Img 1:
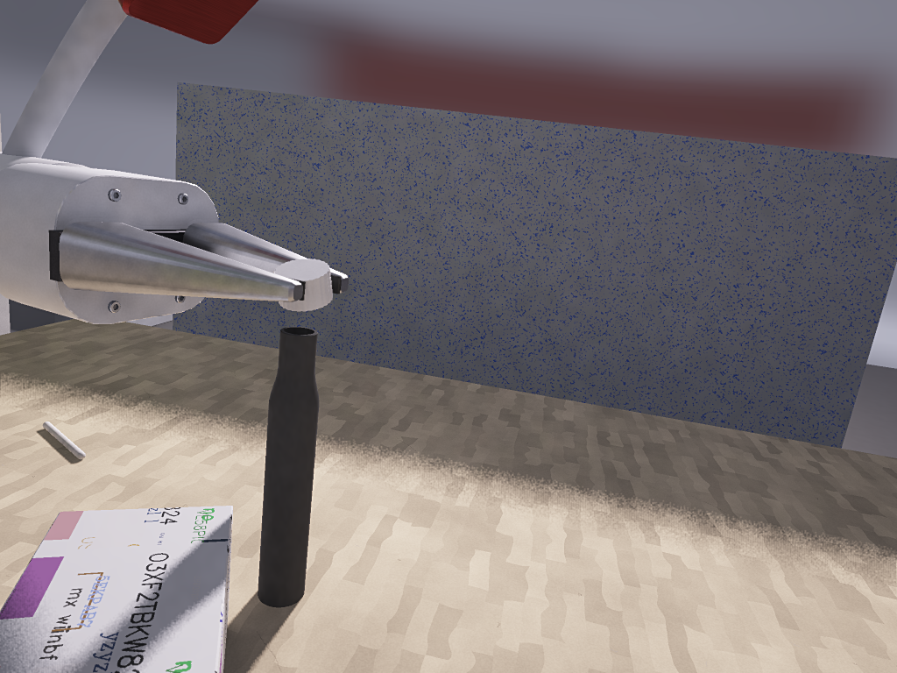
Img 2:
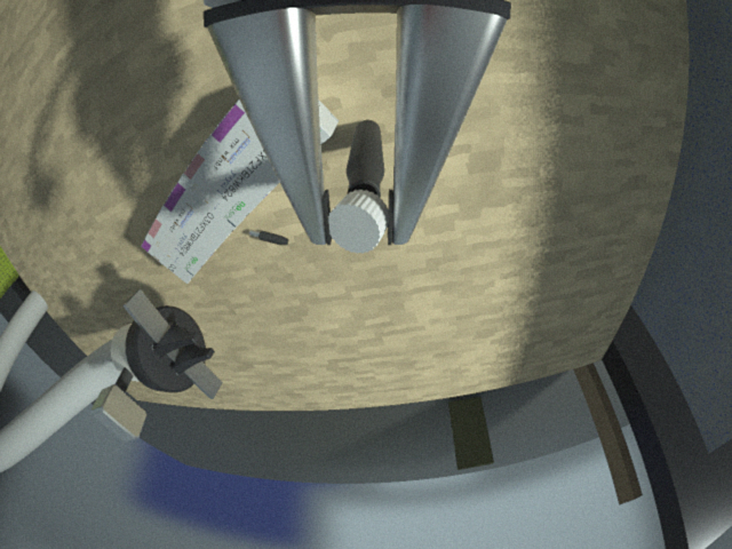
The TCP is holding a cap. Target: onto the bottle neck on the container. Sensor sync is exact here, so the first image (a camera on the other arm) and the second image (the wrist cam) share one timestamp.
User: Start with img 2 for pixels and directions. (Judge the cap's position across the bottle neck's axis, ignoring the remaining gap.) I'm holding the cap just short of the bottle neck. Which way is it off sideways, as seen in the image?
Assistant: Right.

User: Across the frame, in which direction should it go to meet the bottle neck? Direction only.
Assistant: left

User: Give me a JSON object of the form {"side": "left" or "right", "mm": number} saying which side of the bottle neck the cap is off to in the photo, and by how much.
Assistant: {"side": "right", "mm": 1}

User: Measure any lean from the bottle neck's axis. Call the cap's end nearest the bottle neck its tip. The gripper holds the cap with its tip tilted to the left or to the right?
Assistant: The tip is tilted to the right.

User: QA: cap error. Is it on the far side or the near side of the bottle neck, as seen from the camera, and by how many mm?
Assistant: Far side, 2 mm

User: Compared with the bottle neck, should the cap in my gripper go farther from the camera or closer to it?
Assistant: It should go closer to the camera.

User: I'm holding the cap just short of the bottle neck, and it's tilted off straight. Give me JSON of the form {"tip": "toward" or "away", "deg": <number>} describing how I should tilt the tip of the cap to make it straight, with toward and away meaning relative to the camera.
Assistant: {"tip": "away", "deg": 2}

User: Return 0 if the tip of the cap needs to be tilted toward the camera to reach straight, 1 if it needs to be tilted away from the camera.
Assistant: 1
